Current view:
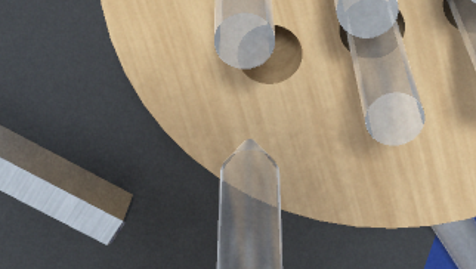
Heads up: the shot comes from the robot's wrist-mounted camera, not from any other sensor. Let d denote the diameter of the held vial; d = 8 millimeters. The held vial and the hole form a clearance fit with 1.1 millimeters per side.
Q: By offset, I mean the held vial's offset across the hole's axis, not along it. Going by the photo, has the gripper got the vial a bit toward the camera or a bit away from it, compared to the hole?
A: A bit away from the camera, 1.2 mm.
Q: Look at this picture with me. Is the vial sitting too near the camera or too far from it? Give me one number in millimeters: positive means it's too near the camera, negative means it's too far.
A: -1.2 mm
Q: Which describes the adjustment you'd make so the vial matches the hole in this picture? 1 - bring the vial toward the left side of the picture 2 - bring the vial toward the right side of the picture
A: 2
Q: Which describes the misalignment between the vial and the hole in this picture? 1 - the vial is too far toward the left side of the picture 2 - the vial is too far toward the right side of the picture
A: 1
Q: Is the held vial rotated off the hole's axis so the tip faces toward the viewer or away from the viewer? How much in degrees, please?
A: Toward, 6°
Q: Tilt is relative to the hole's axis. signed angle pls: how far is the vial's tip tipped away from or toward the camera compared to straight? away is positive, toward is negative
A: -6°
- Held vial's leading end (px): [250, 144]
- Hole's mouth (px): [269, 54]
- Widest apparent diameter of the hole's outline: 65 px
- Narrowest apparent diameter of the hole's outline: 59 px
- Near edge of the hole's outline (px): [268, 24]
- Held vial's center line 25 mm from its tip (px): [249, 258]
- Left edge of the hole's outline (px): [237, 56]
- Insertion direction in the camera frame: [0.00, -0.42, 0.91]
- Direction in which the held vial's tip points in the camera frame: [0.02, -0.51, 0.86]
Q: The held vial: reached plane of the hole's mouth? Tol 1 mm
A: No
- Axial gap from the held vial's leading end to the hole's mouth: 27.7 mm
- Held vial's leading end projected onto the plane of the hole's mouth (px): [247, 62]
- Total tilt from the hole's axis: 6°
